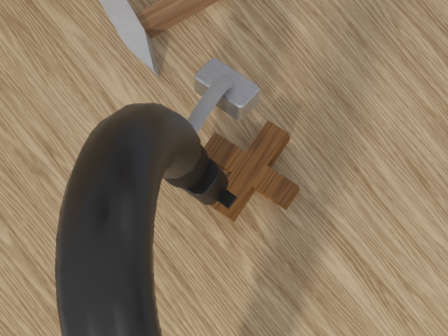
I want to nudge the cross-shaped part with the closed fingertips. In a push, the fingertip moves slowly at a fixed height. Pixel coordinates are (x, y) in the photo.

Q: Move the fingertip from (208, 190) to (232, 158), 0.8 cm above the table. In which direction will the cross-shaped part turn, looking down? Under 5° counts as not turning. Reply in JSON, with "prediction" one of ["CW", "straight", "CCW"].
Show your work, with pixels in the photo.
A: In the photo, it goes mostly up.
The center of mass is at (250, 171).
The push's line passes left of the center of mass.
Pushing up, left of the center of mass, turns it clockwise.
Answer: {"prediction": "CW"}
